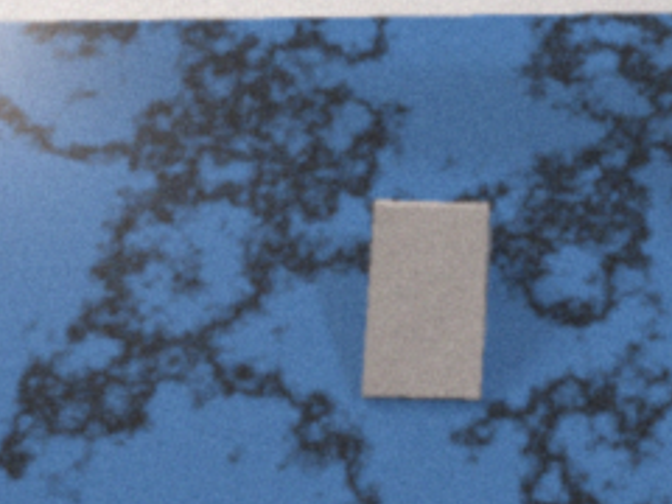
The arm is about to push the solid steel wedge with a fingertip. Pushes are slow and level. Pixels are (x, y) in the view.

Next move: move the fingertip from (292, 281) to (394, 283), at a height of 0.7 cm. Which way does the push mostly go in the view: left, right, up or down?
right

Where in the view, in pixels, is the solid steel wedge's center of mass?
(430, 282)

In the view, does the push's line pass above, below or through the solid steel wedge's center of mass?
Through it

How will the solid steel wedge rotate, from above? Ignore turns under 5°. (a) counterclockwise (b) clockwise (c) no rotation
c
